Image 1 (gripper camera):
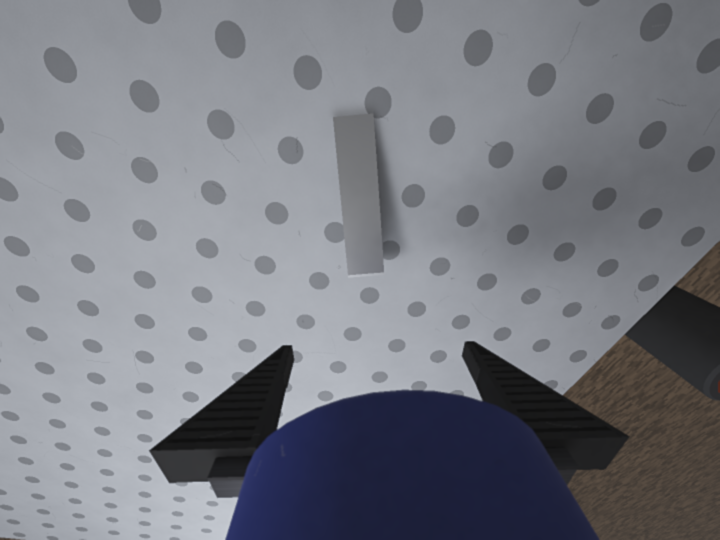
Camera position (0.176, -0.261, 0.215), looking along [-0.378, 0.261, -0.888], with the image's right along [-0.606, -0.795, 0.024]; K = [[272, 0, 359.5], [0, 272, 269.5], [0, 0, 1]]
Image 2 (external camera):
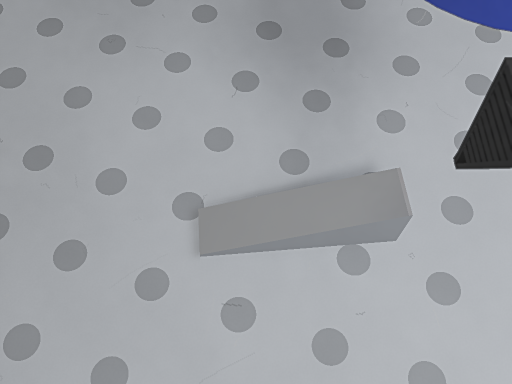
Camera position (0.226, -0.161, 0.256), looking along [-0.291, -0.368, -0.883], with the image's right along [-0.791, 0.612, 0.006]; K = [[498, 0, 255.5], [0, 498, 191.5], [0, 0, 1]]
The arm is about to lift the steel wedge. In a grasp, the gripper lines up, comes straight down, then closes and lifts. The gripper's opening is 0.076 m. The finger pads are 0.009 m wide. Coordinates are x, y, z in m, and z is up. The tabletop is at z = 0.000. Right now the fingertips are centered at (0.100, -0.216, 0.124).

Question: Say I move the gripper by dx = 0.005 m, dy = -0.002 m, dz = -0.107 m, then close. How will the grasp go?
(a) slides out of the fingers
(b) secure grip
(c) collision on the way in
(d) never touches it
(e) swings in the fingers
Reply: b

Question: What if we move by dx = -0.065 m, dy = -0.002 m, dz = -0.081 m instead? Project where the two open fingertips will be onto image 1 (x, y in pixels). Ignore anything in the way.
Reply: (371, 324) and (466, 322)

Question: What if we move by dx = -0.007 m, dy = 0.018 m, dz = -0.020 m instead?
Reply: (284, 349) and (425, 345)

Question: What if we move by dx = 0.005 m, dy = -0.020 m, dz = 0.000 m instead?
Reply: (319, 323) and (498, 320)

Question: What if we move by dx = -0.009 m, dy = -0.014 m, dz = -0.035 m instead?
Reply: (335, 304) and (470, 301)

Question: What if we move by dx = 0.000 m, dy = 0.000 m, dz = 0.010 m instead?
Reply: (288, 369) and (471, 364)

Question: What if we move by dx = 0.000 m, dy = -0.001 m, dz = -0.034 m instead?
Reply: (306, 307) and (442, 304)

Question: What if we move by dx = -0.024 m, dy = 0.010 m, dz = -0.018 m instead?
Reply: (317, 361) and (454, 358)

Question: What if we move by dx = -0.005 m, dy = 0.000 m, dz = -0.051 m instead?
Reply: (315, 297) and (437, 294)
